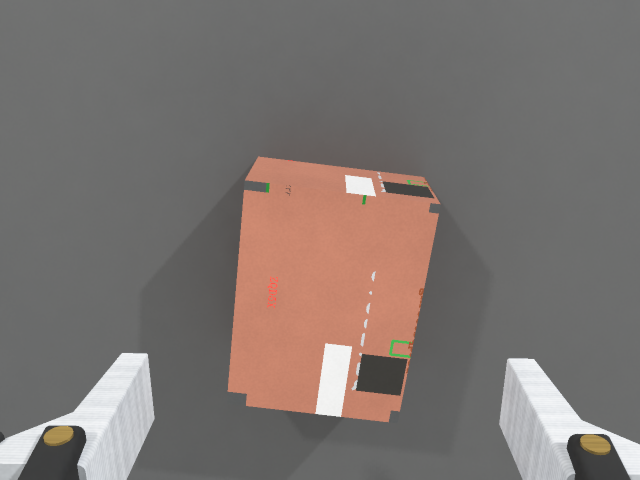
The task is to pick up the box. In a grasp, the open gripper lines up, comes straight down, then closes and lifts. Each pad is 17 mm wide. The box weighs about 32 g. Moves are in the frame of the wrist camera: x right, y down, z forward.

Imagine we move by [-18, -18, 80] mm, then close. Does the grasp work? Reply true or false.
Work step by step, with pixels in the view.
Open fingertips: [165, 282] and [383, 284]
Their height above the table: -1 mm
Way in: a finger hits the box at [394, 303].
Answer: false

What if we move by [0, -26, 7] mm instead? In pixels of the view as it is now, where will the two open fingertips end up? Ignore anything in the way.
[159, 268] and [494, 272]

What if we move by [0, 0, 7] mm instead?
[159, 380] and [494, 385]

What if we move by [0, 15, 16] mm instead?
[169, 430] and [482, 435]

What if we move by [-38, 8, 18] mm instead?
[17, 400] and [326, 405]

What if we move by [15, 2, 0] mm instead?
[217, 395] and [570, 400]

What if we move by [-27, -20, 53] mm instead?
[111, 279] and [360, 282]

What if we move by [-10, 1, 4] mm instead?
[112, 387] and [454, 392]

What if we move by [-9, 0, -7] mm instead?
[99, 395] and [470, 401]
